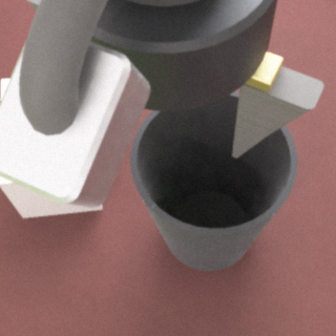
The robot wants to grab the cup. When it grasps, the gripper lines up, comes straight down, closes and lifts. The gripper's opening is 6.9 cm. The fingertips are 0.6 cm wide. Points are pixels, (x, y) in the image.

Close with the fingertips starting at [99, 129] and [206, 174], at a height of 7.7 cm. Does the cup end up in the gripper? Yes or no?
Yes
